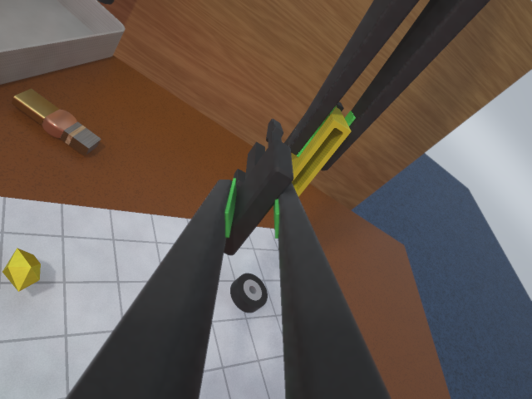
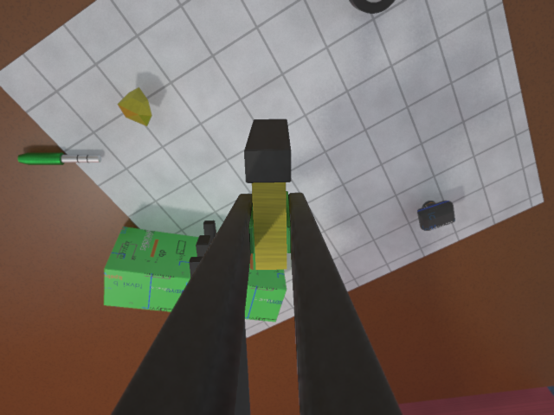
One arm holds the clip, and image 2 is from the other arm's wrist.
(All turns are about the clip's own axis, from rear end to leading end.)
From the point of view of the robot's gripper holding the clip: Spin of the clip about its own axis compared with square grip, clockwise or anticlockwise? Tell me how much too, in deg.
32 degrees clockwise
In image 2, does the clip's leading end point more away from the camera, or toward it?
Toward
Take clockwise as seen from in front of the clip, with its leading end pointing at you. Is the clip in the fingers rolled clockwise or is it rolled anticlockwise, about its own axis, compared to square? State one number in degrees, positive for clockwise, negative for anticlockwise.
-32
